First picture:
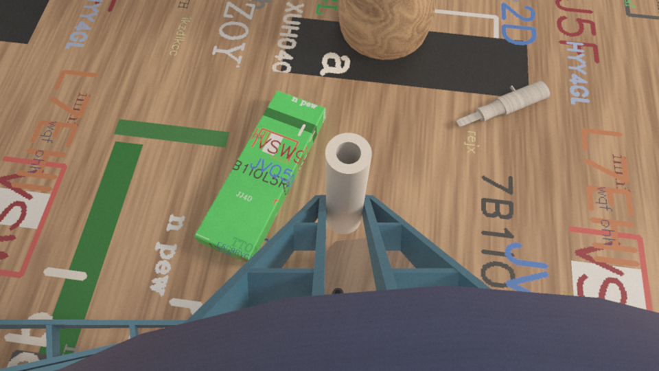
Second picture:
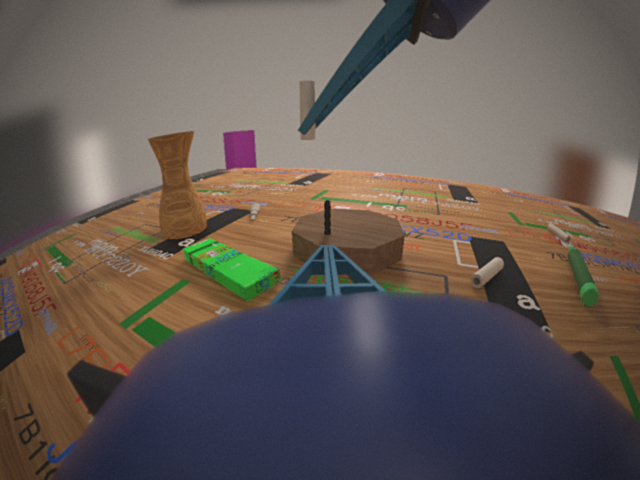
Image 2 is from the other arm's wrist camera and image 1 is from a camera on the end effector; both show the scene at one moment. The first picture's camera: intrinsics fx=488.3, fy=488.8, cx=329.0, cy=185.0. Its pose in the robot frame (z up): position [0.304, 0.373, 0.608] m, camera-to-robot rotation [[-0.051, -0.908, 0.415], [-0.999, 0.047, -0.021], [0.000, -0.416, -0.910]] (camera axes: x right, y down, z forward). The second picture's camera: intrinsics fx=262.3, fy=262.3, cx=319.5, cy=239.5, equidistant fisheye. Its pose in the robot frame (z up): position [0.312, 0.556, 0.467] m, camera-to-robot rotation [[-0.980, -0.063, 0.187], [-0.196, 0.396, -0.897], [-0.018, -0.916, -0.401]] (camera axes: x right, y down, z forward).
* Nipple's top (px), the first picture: [338, 293]
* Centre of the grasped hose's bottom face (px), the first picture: [343, 218]
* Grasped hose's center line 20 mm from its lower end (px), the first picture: [345, 192]
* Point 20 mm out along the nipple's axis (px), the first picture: [339, 281]
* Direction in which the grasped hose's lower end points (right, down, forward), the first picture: [0.00, 0.42, 0.91]
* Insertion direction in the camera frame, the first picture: [0.00, 0.42, 0.91]
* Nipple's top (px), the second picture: [327, 200]
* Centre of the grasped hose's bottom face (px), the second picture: [308, 139]
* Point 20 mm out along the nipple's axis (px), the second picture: [327, 174]
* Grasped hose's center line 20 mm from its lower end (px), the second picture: [307, 113]
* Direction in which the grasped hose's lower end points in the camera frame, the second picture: [0.02, 0.92, 0.40]
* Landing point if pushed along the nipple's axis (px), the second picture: [309, 199]
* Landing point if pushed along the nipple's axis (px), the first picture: [340, 258]
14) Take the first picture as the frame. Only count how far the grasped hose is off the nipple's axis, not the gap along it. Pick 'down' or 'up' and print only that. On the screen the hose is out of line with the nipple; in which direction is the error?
up
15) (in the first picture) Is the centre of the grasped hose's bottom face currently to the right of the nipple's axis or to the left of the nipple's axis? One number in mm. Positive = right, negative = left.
1.2
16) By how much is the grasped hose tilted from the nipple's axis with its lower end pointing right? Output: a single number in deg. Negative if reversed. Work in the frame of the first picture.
0
